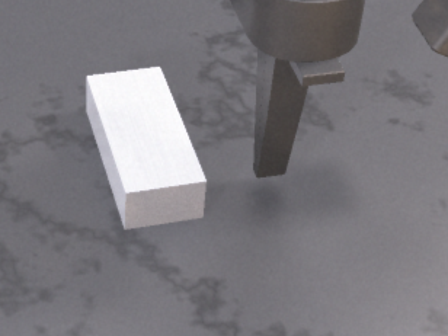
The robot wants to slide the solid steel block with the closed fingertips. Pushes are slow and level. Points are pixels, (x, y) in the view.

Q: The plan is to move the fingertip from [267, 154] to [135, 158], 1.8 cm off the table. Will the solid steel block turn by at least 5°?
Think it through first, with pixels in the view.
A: In the view, it goes mostly left.
The center of mass is at [143, 144]. Projected to the push's height, it's at [143, 136].
The push's line passes below the center of mass.
Pushing left, below the center of mass, turns it clockwise.
Answer: Yes.
